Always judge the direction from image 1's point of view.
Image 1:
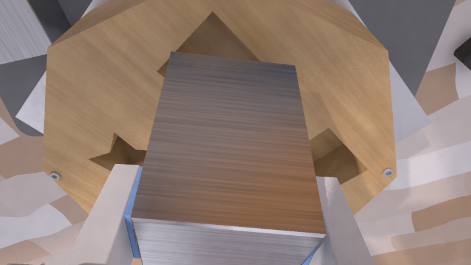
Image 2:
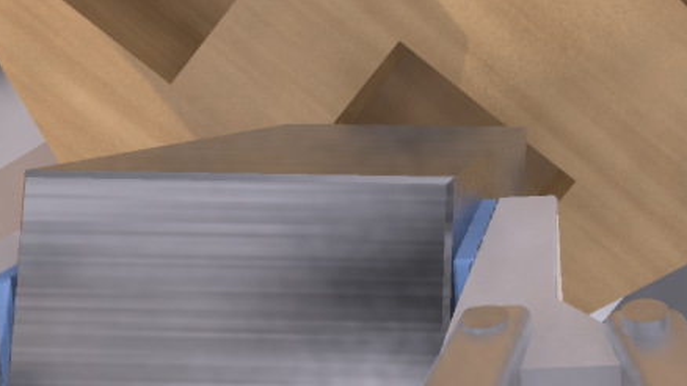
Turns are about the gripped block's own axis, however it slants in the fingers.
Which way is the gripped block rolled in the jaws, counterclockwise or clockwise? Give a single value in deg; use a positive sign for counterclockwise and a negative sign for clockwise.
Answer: -3.2
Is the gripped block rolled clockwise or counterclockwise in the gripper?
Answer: Clockwise
